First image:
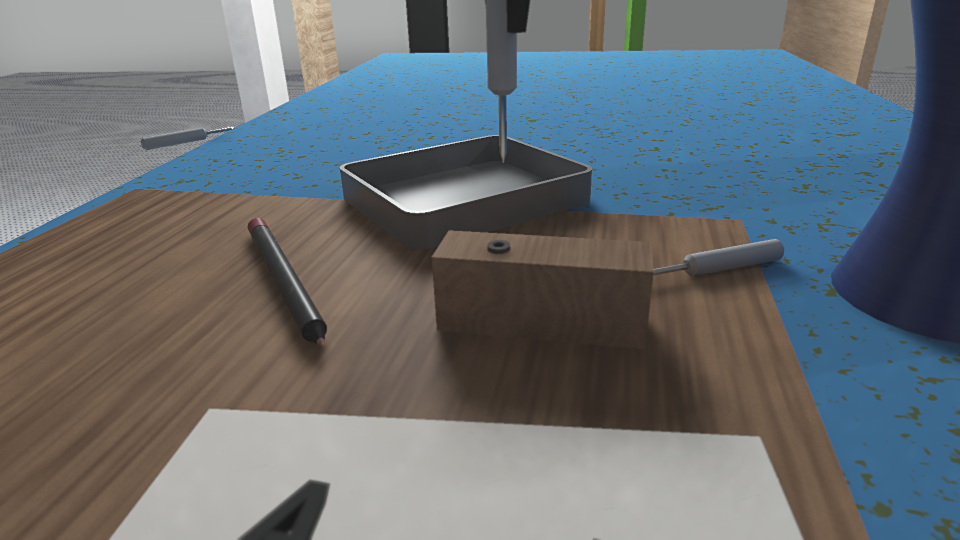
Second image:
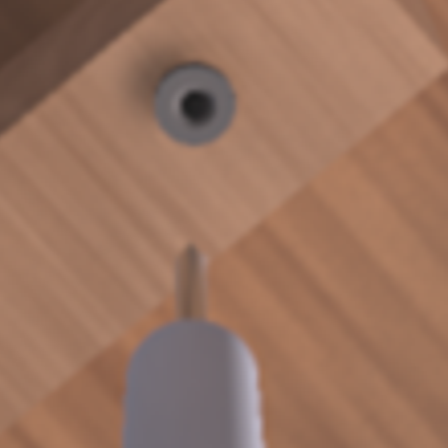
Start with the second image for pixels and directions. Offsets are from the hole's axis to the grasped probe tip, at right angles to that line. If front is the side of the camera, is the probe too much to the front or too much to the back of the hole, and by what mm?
Too much to the back, 2 mm.
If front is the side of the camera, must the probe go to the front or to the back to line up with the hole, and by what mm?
To the front, 2 mm.
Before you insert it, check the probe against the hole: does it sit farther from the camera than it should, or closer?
Farther
